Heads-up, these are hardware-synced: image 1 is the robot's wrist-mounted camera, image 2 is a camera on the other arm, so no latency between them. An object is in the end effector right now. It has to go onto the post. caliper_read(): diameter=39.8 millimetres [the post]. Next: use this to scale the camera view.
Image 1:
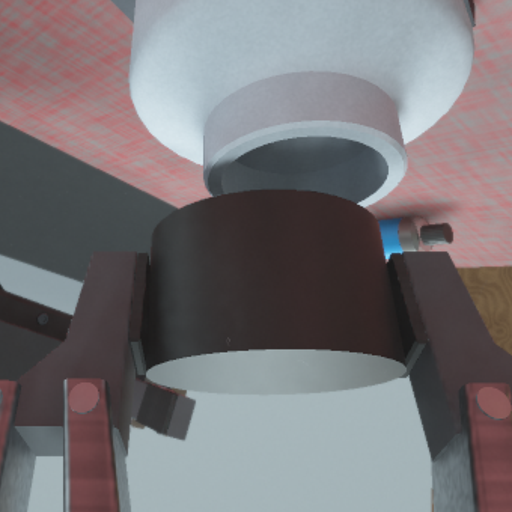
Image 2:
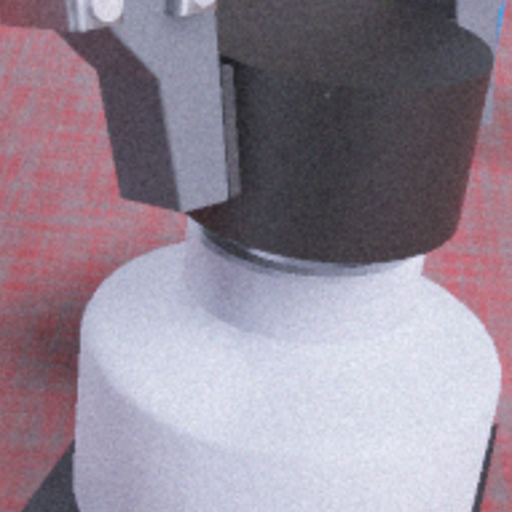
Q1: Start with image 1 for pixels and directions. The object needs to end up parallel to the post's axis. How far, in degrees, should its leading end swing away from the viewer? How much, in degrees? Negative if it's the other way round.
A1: 0.1

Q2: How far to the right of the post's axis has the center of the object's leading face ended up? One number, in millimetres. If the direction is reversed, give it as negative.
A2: -8.9

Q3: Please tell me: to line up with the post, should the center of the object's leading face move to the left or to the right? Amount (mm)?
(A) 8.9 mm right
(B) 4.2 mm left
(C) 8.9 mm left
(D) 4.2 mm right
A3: A
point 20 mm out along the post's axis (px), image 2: [324, 108]
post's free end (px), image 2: [307, 221]
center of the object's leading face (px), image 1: [262, 240]
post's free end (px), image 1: [302, 181]
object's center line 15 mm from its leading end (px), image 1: [268, 314]
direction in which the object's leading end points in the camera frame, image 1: [0.01, -0.86, 0.51]
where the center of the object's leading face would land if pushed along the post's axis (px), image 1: [260, 198]
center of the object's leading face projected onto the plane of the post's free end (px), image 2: [305, 251]
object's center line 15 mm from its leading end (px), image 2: [327, 105]

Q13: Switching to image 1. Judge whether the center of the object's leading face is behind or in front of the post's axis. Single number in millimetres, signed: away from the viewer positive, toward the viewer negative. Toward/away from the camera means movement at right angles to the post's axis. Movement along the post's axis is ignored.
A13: 6.2

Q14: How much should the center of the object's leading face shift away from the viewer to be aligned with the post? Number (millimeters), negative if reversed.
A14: -6.2
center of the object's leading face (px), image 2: [313, 196]
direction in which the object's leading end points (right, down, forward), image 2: [-0.11, 0.88, 0.46]
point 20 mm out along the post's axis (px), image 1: [313, 278]
